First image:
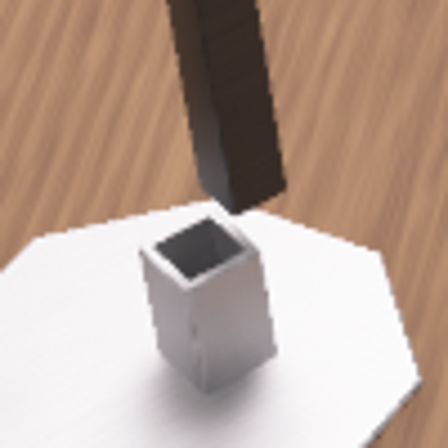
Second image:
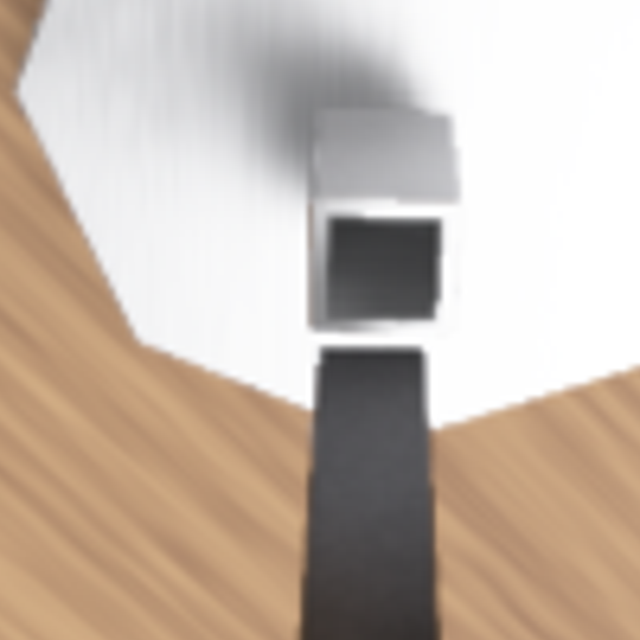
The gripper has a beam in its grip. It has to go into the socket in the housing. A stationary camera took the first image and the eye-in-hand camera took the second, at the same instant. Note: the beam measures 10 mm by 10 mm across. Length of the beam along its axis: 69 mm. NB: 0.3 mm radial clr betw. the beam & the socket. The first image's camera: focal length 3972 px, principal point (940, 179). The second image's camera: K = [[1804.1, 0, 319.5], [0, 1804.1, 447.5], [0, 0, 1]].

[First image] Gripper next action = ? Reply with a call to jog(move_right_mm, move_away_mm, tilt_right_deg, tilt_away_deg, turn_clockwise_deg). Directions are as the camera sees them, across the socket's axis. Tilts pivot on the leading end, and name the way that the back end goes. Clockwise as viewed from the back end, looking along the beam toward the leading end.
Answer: jog(-8.1, -3.1, 0, 0, 1)
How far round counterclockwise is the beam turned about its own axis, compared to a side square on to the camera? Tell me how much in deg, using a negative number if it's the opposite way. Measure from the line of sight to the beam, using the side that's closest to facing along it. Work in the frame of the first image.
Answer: +28
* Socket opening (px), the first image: (199, 247)
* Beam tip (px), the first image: (243, 187)
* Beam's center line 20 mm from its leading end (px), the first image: (226, 88)
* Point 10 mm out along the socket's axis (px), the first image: (190, 199)
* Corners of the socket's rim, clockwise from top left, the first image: (150, 245), (209, 215), (247, 250), (188, 281)
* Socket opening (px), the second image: (384, 269)
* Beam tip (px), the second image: (371, 393)
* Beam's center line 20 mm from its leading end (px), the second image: (370, 515)
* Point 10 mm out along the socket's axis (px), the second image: (384, 320)
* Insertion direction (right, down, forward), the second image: [0.03, -0.53, 0.85]
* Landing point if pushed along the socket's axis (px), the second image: (371, 351)
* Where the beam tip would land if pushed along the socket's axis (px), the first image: (249, 225)
